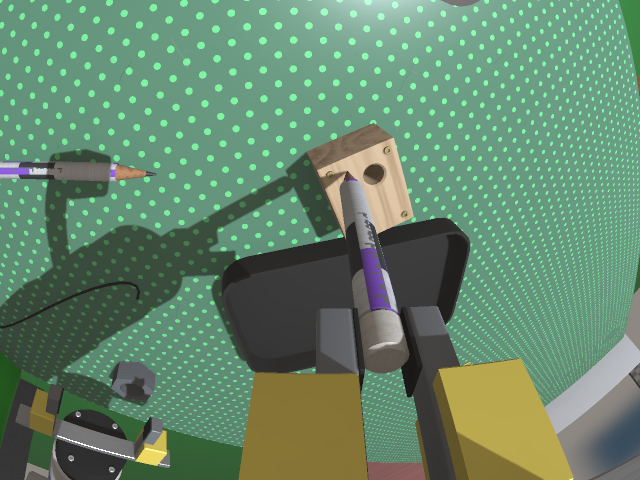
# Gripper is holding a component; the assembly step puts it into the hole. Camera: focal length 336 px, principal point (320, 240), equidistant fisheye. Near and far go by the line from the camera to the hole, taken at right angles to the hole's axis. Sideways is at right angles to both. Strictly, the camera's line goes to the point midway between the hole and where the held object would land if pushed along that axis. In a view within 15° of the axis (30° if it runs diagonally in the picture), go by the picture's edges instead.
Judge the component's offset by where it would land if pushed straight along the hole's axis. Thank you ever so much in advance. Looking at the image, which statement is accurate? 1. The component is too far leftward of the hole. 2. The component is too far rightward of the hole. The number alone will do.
1
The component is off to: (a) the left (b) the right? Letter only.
a
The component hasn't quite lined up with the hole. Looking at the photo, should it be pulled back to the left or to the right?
It should be pulled back to the right.
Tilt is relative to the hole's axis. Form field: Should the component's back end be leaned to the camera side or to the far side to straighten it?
The back end should be leaned 12° to the far side.
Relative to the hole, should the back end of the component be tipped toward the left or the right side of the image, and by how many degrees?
Toward the right side, 7 degrees
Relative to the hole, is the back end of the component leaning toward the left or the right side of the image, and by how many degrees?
Toward the left side, 7 degrees
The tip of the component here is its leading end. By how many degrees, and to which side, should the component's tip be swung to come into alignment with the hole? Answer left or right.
7 degrees, left
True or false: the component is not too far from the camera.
True
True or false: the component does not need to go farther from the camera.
False
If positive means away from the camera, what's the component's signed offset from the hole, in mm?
-13 mm
